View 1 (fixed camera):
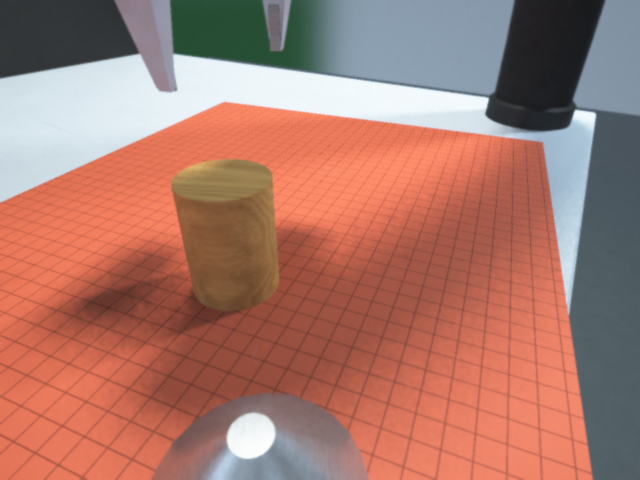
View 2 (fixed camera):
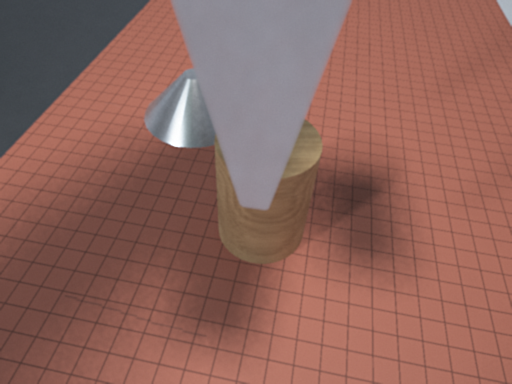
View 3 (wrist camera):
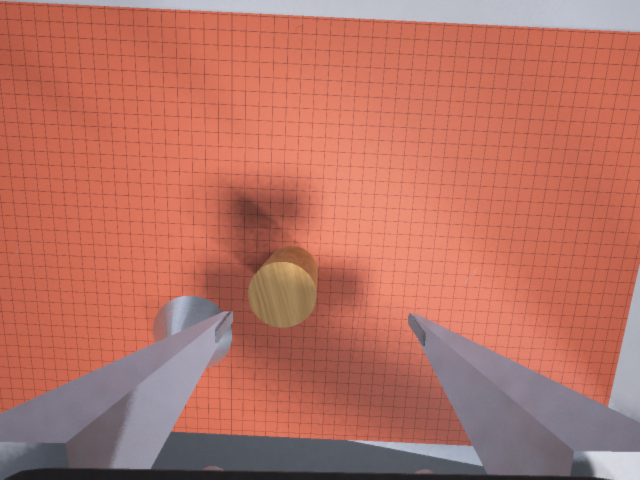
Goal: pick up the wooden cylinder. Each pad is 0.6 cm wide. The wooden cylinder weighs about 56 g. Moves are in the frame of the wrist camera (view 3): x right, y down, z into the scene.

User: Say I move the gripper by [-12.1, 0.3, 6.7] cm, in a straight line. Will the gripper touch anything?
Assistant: Yes.

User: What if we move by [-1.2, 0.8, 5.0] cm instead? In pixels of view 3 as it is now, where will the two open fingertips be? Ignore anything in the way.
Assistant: [238, 307] and [367, 309]

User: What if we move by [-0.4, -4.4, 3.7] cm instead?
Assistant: [245, 231] and [384, 232]

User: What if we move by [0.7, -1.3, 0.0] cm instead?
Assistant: [246, 290] and [421, 292]

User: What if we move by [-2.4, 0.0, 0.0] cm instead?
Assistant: [184, 316] and [359, 318]
